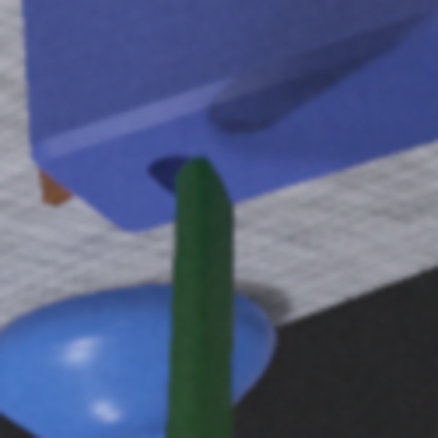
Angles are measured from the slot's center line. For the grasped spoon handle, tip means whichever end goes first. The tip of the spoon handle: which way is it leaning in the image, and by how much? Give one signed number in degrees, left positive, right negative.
-5°
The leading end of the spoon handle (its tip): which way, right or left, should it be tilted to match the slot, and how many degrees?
Left, 5°
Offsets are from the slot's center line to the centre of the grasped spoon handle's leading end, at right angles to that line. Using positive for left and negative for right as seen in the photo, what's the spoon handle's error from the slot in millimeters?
-3.2 mm
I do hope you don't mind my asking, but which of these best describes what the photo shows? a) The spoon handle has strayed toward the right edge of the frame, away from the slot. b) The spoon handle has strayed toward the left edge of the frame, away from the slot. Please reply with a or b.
a
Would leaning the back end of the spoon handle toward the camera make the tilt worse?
Yes
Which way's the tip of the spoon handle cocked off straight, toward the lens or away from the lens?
Away
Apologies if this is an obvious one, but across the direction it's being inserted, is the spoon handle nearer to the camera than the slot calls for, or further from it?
nearer
